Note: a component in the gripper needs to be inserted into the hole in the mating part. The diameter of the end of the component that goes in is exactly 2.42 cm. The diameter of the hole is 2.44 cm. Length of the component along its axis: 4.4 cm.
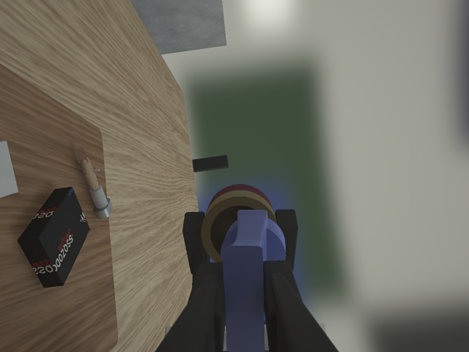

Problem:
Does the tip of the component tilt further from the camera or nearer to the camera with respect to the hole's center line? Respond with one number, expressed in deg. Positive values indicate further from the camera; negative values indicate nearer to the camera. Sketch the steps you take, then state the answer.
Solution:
If it were straight, the component would be seen about 22° from end-on
It's seen about 23° from end-on
Its rear end leans 23 - 22 = 1° further from the camera, so its tip points nearer to the camera
=> -1
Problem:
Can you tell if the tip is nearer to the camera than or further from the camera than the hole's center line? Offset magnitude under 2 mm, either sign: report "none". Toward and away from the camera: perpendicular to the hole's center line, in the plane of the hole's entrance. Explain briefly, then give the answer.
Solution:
Tip at (255, 242), hole at (240, 234)
Gap along the axis ≈ 1.6 mm
Pushed straight in, it lands at (255, 240)
Its miss has a component of 7.3 px further from the camera
Scale that way ≈ 2.32 px/mm
Offset = 7.3 / 2.32 = 3.1 mm
=> further
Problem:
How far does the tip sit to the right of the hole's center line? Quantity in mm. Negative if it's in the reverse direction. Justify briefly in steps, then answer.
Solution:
Tip at (255, 242), hole at (240, 234)
Gap along the axis ≈ 1.6 mm
Pushed straight in, it lands at (255, 240)
Its miss has a component of 14.7 px to the right
Scale that way ≈ 2.44 px/mm
Offset = 14.7 / 2.44 = 6.0 mm
=> +6.0
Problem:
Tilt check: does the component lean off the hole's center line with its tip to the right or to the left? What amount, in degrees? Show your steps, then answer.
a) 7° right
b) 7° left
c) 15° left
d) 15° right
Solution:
Tip at (255, 242)
30 mm back along its center line: (248, 277)
If it were straight, that would be at (258, 276)
The difference has a component of 10.4 px to the left
At about 3.1 px/mm, that's 10.4 / 3.1 = 3.4 mm
Its rear end leans asin(3.4 / 30) = 7° that way, so its tip points to the right
=> a
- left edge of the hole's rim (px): (210, 235)
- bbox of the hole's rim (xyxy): [210, 205, 269, 261]
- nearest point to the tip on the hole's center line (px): (239, 235)
